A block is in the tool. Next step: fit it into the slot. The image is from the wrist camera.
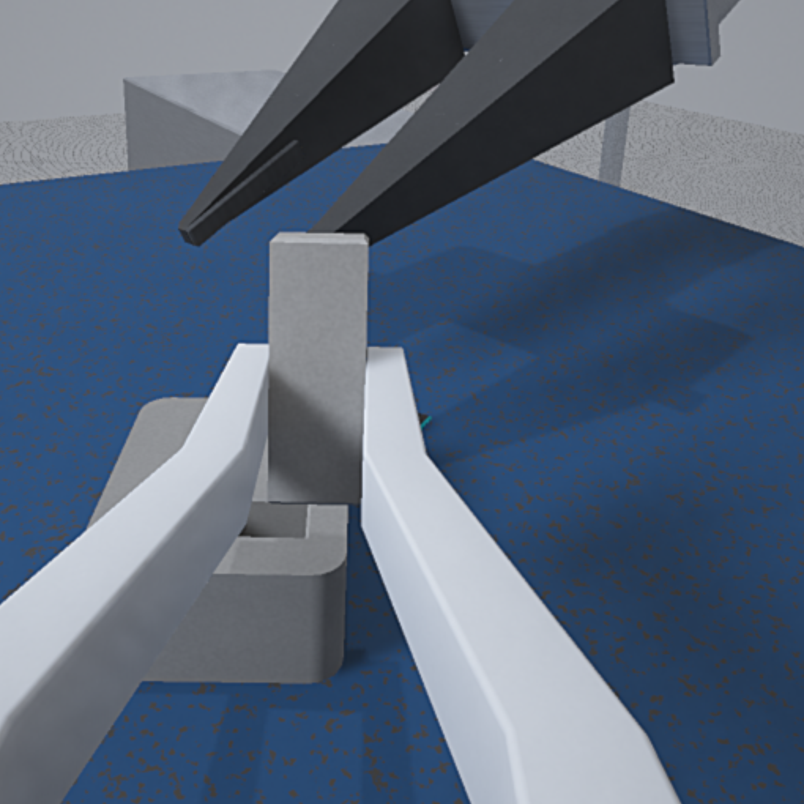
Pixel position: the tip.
[316, 495]
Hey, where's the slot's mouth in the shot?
[259, 516]
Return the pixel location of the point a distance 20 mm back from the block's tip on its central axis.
[318, 366]
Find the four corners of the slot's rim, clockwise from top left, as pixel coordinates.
[216, 498], [308, 499], [305, 536], [207, 534]
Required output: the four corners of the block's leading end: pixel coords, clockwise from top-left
[277, 486], [359, 488], [358, 505], [272, 503]
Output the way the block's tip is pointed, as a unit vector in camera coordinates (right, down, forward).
[-0.02, 0.99, 0.10]
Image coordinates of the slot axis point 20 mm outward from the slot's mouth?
[258, 411]
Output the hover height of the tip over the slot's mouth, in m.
0.0125
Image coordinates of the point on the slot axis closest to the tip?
[259, 451]
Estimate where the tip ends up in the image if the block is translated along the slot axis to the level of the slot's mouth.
[315, 564]
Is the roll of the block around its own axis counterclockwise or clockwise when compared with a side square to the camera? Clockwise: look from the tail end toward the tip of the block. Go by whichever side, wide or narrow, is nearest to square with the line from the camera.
clockwise
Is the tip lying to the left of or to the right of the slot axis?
right
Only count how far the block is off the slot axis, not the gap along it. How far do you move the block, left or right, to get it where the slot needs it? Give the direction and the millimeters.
9.1 mm left
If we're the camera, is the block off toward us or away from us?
toward us
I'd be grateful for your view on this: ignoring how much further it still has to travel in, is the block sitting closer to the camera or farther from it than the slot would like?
closer
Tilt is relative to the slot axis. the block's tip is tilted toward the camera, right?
yes
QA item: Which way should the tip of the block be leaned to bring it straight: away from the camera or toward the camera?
The tip should be leaned 13° away from the camera.
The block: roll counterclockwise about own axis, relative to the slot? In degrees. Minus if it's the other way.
-2
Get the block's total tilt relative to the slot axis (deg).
13
